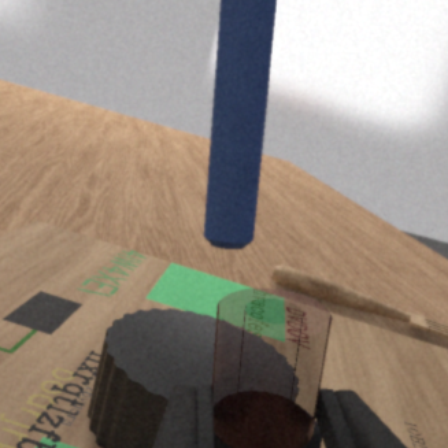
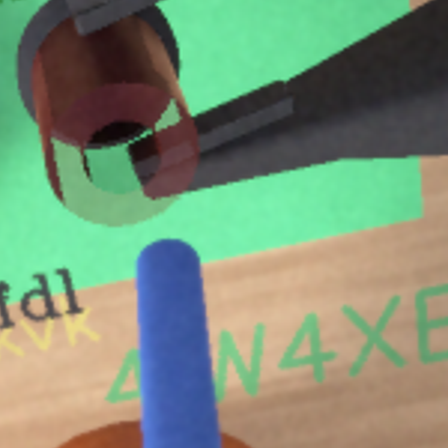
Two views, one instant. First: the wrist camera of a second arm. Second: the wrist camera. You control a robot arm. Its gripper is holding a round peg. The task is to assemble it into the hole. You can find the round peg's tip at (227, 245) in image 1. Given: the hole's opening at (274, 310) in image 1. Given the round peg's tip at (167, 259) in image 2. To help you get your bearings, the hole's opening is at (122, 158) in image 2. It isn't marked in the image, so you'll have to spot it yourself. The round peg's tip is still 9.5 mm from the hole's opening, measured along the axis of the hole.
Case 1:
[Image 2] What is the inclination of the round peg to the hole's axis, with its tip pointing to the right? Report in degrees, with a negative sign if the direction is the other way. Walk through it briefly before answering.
Tip at (167, 259)
20 mm back along its center line: (177, 388)
If it were straight, that would be at (204, 383)
The difference has a component of 26.9 px to the left
At about 11.32 px/mm, that's 26.9 / 11.32 = 2.4 mm
Its back end leans asin(2.4 / 20) = 7° that way, so its tip points to the right
So: 7
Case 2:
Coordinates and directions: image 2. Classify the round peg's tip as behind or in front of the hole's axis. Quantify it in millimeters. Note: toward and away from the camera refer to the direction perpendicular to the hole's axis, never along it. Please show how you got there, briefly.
Image 2: tip at (167, 259), hole at (122, 158)
Image 1: tip at (227, 245), hole at (274, 310)
Let g be the gap along the axis, d the offset away from image 2's camera, and s the offset to the right in image 2
s ≈ 1.6 mm
In image 2 it looks 10.8 mm out along the axis: 0.49 g + 0.87 d - 0.01 s = 10.8
In image 1 it looks 7.7 mm out along the axis: 0.91 g - 0.04 d - 0.42 s = 7.7
Solving: g = 9.5 mm, d = 7.1 mm
So: Behind, 7.1 mm
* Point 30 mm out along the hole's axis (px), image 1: (301, 80)
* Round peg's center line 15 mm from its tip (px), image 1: (238, 125)
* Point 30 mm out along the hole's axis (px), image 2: (170, 330)
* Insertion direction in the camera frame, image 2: [-0.11, -0.69, 0.71]
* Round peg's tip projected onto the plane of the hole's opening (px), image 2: (153, 211)
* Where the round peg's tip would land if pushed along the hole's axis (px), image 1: (223, 311)
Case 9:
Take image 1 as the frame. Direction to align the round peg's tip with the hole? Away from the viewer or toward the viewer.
Away
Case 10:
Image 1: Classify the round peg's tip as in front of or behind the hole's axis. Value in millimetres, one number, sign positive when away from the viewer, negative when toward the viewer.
-1.8
